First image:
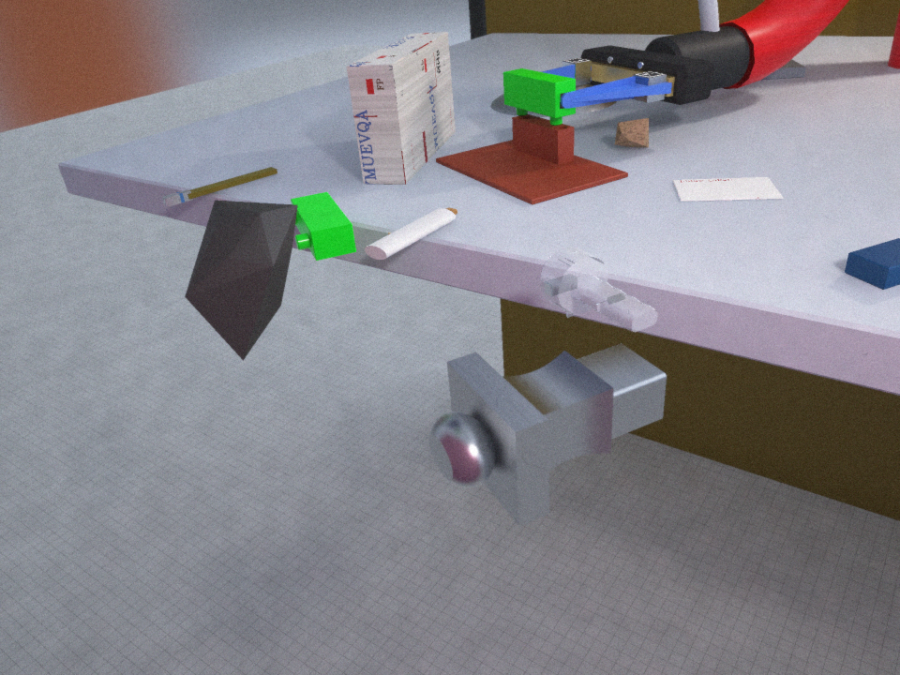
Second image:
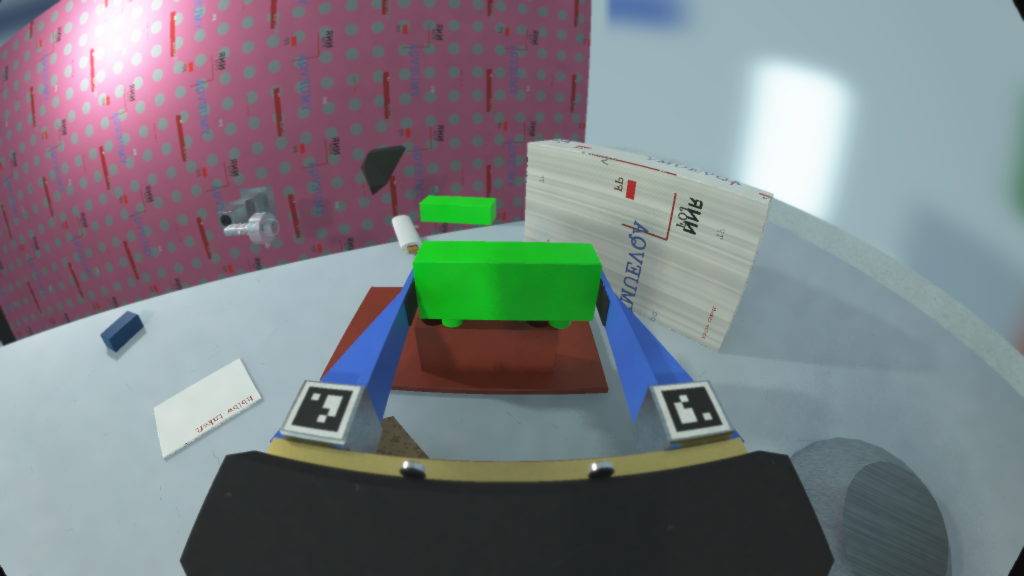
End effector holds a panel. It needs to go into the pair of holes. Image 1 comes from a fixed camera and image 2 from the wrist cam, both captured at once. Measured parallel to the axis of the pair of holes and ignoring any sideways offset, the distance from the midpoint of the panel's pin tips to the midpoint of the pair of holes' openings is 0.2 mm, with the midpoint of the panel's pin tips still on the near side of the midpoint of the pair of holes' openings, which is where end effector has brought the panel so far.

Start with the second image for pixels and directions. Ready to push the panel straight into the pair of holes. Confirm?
No. Move the panel 8 mm to the left and 3 mm further from the camera. Then guide it straight in.
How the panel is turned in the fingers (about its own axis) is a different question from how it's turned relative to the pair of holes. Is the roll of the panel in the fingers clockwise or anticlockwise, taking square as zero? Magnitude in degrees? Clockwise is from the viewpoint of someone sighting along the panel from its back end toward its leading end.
0°
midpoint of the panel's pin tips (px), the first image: x=538, y=119
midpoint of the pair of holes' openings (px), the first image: x=541, y=122
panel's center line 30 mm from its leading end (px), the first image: x=537, y=77
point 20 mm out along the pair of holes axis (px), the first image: x=541, y=94
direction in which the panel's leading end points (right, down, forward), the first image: [0.08, 0.86, 0.50]
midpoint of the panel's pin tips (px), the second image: x=506, y=322
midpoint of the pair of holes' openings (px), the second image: x=486, y=318
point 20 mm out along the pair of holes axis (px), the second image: x=485, y=275
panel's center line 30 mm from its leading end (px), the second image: x=507, y=255
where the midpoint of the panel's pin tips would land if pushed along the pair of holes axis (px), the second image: x=506, y=323
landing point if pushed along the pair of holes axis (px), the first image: x=538, y=119
